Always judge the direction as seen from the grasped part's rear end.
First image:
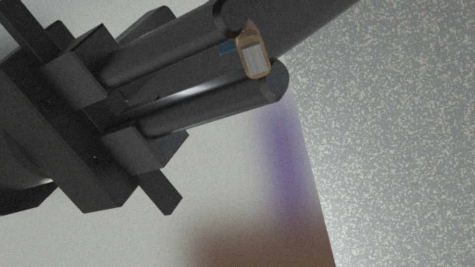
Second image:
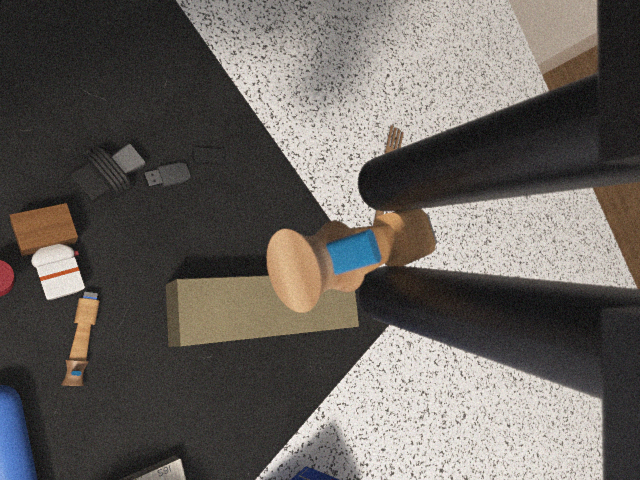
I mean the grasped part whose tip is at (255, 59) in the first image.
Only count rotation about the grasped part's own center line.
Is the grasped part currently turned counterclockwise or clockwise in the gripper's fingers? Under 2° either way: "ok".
Counterclockwise

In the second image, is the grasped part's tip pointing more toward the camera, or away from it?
Away

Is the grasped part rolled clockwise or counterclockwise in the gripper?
Counterclockwise
